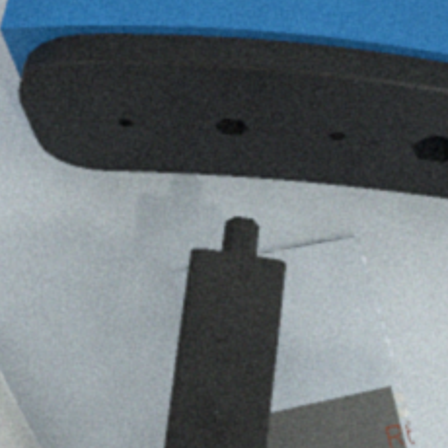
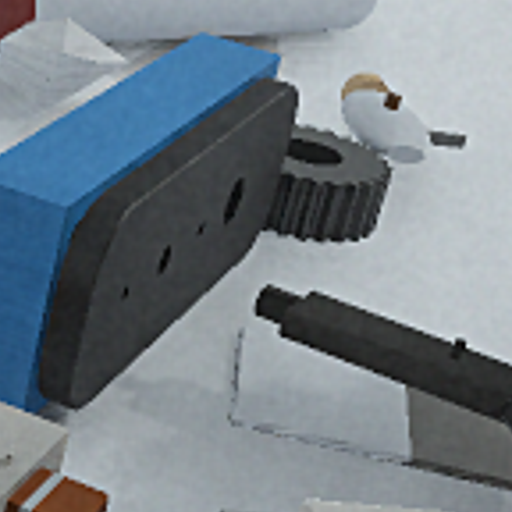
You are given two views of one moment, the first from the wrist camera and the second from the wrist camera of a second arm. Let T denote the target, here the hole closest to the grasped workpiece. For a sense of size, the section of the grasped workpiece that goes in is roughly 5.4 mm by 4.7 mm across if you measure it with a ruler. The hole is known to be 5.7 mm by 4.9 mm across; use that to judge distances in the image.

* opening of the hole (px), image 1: [231, 127]
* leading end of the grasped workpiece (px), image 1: [242, 222]
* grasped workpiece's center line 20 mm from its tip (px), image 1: [227, 346]
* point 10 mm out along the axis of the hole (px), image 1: [228, 181]
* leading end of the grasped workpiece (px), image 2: [260, 299]
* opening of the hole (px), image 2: [164, 260]
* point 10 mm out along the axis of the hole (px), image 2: [222, 280]
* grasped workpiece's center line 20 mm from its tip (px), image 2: [380, 344]
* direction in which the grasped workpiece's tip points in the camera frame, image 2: [-0.82, -0.38, 0.44]
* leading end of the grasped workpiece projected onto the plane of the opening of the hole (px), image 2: [167, 266]
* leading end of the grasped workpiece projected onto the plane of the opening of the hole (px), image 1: [247, 134]
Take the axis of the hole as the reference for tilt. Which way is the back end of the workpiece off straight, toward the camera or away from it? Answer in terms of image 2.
Toward the camera, by 3°.
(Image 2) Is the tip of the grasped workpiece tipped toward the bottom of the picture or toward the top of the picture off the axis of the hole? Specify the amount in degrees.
2° up
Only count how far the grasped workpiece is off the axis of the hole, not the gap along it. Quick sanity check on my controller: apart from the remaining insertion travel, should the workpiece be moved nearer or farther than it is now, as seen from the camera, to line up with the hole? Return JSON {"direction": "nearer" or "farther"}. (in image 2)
{"direction": "nearer"}
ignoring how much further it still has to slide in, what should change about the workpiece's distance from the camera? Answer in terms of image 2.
make it closer
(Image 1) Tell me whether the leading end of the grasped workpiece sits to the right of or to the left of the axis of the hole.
right
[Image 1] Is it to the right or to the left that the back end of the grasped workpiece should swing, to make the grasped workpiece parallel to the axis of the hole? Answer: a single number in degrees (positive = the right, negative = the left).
3
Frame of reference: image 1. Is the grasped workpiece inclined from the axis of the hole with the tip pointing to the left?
no
